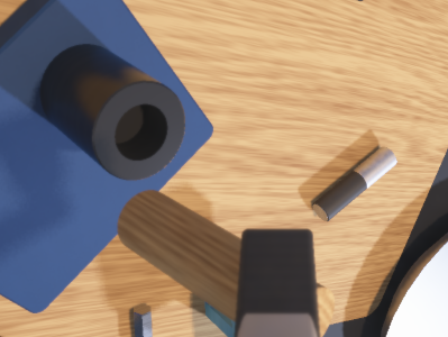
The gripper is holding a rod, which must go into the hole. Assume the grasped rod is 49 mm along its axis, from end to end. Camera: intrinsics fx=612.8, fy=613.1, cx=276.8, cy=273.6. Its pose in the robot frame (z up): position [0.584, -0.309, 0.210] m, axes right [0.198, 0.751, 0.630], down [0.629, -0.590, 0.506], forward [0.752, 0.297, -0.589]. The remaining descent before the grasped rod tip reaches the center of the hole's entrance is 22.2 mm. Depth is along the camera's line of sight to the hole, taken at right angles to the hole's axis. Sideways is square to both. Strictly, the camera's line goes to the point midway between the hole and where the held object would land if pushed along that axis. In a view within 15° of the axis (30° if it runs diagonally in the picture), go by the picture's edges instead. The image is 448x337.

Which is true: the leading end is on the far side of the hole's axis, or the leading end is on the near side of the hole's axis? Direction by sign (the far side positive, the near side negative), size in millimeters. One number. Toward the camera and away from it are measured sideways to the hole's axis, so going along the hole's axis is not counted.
-1
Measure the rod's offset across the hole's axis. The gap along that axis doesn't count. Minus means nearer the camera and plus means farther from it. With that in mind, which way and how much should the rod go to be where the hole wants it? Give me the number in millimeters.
+1 mm
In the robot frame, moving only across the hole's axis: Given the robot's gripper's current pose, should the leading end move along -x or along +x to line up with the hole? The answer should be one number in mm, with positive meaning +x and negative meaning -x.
-4
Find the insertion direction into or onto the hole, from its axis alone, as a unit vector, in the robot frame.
[0.00, 0.00, -1.00]
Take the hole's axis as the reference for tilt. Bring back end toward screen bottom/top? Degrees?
Toward screen bottom, 7°
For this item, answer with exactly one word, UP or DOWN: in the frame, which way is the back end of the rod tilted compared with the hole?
UP
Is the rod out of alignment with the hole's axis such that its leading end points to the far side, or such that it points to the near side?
Near side
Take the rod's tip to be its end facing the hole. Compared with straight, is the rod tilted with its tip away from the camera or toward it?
It's tilted with its tip toward the camera.
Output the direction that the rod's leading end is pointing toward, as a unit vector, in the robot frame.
[0.02, -0.12, -0.99]
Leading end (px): (145, 220)
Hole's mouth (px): (141, 133)
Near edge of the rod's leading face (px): (124, 205)
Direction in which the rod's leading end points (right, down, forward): [-0.71, -0.42, 0.56]
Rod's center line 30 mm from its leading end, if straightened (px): (223, 291)
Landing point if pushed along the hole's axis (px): (99, 178)
